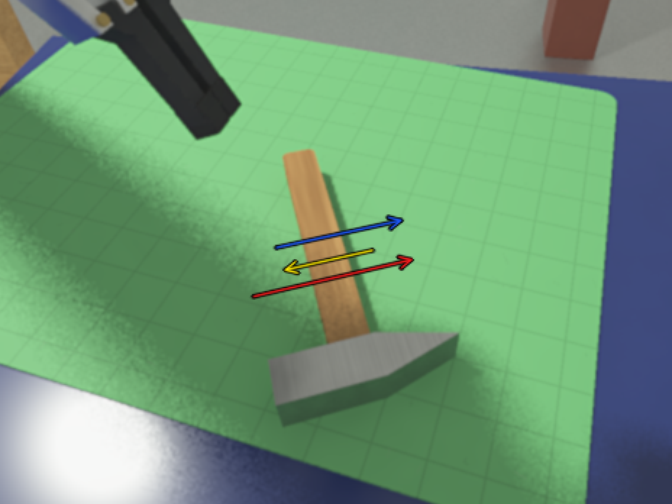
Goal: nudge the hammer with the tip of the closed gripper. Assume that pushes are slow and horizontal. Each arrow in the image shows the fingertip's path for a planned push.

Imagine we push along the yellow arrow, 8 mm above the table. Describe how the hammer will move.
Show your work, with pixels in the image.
The push goes from (372, 250) to (285, 269).
In the image, it goes mostly left.
The center of mass is at (347, 358). Projected to the push's height, it's at (348, 362).
The push's line passes above the center of mass.
Pushing left, above the center of mass, turns it counterclockwise.
Answer: It slides, and turns counterclockwise by about 35° (seen from above).
